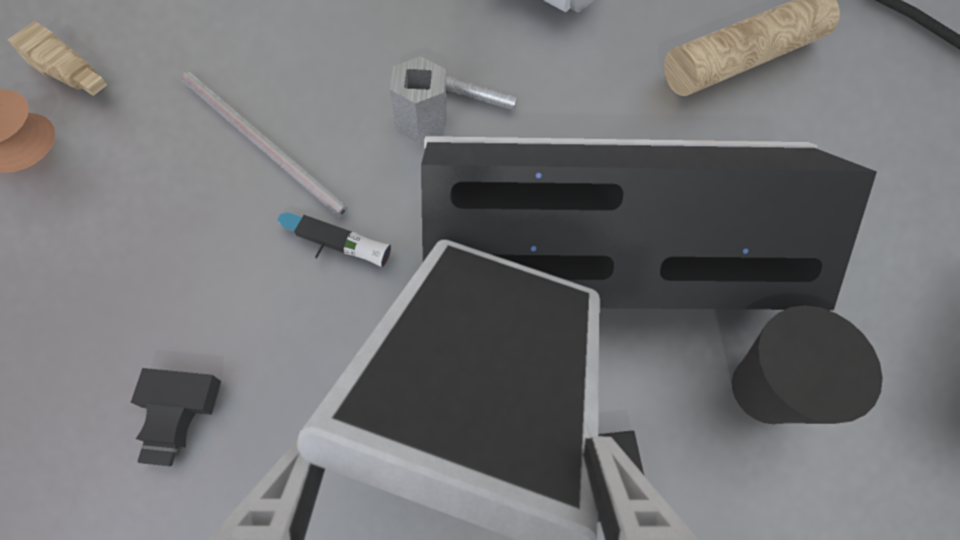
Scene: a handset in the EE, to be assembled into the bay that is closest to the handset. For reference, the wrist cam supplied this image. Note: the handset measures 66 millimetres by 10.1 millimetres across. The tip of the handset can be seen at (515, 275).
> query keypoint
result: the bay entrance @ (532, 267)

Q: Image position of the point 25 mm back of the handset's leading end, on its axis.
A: (506, 303)
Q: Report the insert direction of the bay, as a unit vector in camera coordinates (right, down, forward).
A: [-0.01, -0.41, 0.91]
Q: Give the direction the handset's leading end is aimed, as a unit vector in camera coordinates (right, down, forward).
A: [0.20, -0.40, 0.89]
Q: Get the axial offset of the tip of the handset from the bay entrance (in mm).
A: 11.9 mm
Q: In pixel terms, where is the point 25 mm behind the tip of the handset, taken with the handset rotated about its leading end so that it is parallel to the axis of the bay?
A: (522, 304)
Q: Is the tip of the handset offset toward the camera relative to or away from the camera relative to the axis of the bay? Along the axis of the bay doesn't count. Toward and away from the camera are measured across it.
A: Toward
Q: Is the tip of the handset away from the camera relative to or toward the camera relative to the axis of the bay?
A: Toward
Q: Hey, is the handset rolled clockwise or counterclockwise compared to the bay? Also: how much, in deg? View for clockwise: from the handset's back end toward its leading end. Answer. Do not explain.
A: Clockwise, 14°
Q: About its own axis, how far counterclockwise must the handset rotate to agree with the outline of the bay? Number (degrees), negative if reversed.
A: 14
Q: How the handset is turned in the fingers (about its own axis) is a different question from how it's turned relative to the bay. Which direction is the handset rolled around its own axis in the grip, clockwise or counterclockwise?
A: Clockwise
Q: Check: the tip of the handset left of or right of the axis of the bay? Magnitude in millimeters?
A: Left, 7.0 mm
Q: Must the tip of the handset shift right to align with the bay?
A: Yes
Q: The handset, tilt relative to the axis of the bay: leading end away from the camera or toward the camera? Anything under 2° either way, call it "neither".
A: Away
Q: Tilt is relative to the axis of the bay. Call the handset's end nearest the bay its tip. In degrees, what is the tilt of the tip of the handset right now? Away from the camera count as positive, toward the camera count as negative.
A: +3°
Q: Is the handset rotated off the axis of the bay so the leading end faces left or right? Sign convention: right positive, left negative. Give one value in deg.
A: 12
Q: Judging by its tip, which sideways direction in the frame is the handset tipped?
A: Right
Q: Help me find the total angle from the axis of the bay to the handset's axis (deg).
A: 12°
